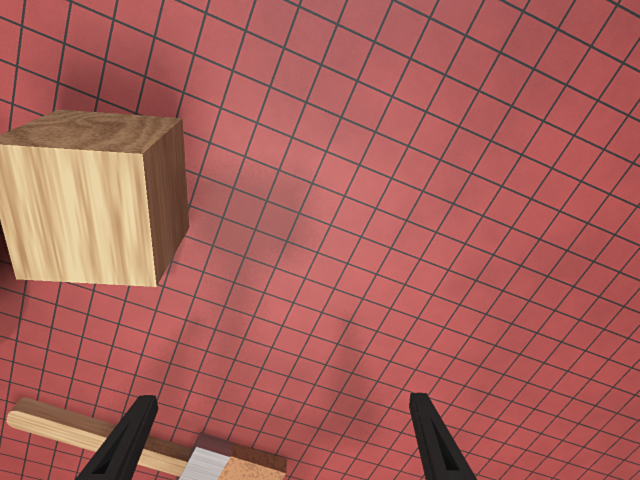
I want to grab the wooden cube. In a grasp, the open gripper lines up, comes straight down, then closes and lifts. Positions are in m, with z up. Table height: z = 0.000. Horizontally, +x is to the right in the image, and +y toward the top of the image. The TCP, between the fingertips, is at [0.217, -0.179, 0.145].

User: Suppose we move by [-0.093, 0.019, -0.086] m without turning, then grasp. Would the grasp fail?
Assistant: No.

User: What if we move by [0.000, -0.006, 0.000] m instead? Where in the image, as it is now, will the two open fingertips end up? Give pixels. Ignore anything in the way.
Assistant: [160, 416] and [407, 413]
